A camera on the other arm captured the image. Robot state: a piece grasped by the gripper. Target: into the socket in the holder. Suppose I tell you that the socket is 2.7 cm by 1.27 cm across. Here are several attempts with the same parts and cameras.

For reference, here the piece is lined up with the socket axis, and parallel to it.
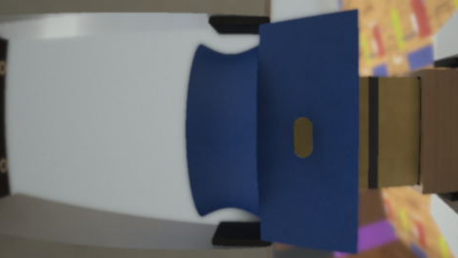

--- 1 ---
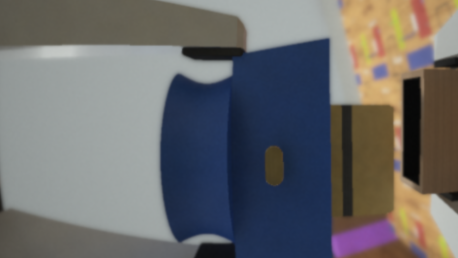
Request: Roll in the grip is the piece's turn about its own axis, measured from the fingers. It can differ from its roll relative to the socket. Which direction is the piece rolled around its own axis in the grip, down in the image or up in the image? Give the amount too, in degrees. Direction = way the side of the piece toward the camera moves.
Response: up, 6°
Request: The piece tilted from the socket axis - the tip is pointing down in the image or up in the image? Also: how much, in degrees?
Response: 0°
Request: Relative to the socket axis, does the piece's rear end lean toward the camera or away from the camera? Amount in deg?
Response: 0°
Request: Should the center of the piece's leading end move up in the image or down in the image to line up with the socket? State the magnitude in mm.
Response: up, 6.9 mm
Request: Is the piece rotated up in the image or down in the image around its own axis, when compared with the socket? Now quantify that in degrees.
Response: up, 4°
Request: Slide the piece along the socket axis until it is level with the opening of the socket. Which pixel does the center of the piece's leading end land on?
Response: x=409, y=156

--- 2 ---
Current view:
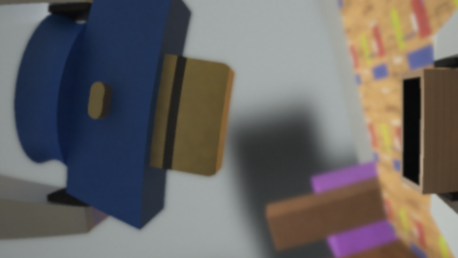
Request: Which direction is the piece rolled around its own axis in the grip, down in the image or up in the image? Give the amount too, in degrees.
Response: up, 2°
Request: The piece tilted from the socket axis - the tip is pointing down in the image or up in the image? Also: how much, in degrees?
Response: down, 8°
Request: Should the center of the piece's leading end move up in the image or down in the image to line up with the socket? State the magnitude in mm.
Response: down, 2.7 mm
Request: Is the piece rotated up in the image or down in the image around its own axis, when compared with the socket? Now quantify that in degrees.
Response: up, 2°
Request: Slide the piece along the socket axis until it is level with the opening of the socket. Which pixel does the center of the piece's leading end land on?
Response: x=408, y=119
